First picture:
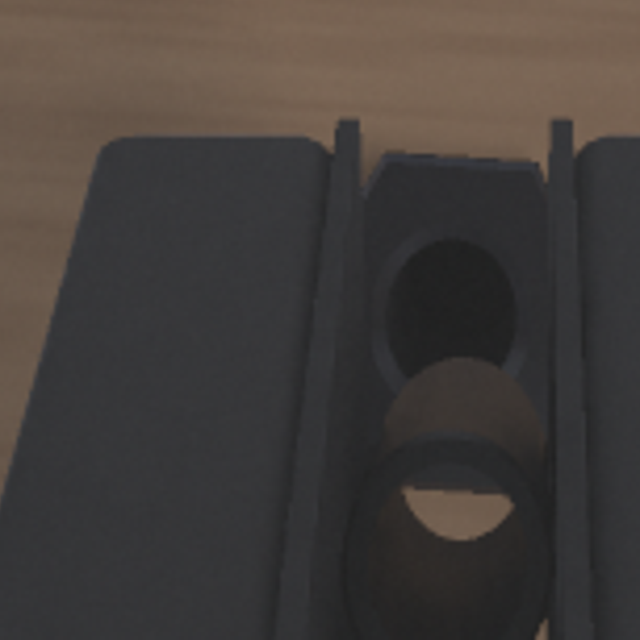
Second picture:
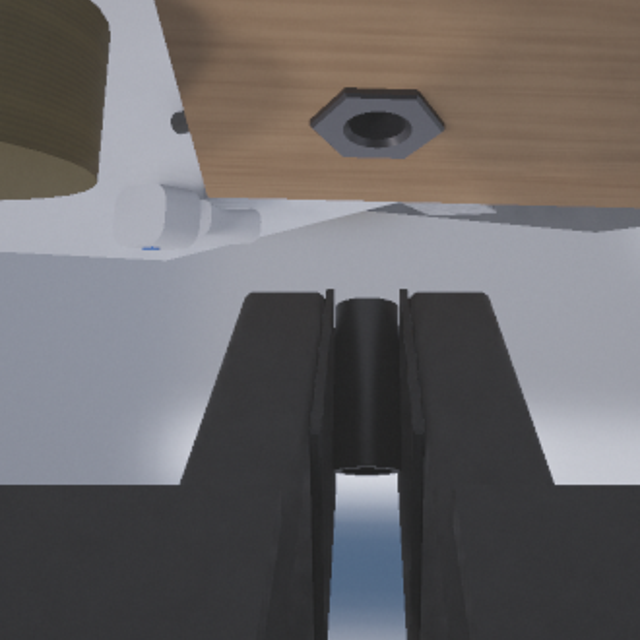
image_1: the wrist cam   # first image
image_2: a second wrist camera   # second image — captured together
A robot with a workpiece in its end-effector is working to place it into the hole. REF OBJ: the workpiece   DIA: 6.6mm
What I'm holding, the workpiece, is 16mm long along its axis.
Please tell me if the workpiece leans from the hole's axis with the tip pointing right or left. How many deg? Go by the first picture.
0°
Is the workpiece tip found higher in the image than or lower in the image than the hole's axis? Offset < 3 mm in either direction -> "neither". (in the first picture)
neither
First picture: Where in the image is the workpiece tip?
[461, 460]
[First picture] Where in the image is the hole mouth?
[450, 318]
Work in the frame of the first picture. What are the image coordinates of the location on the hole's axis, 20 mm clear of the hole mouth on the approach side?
[434, 378]
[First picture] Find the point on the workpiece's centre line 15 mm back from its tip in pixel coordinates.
[448, 554]
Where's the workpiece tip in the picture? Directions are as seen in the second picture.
[367, 307]
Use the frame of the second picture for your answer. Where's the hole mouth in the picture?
[377, 130]
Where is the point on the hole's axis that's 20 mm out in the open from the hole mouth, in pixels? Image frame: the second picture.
[378, 286]
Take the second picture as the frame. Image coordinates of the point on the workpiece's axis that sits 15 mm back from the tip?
[367, 459]
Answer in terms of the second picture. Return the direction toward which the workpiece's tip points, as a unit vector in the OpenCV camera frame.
[0.00, -0.87, 0.49]
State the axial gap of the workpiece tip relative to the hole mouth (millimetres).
23.2 mm
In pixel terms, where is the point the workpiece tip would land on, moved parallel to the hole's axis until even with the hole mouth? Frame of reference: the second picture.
[367, 120]
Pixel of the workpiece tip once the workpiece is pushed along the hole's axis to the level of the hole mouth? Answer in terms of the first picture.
[474, 370]
